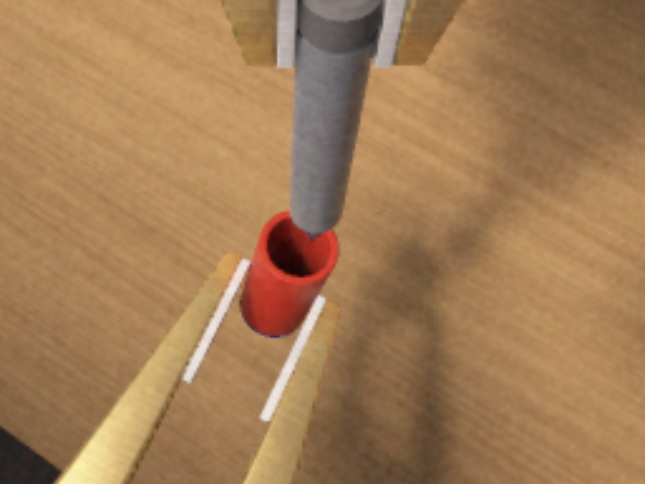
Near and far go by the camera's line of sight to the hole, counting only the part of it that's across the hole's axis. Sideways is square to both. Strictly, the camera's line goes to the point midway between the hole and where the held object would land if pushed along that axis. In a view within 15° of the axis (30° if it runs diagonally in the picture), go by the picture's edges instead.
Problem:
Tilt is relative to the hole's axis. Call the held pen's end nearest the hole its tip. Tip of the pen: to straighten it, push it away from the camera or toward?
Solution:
Toward
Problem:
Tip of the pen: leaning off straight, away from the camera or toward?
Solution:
Away
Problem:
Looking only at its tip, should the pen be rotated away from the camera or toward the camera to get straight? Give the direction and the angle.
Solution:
Toward the camera, 5°
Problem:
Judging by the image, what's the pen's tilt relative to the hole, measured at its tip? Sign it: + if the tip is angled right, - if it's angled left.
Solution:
6°
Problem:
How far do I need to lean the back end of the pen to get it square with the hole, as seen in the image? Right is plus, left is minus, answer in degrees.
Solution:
6°
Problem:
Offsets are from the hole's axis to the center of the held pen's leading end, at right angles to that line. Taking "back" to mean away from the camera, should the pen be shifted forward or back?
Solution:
back
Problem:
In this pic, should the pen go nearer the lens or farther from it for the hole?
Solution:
Farther
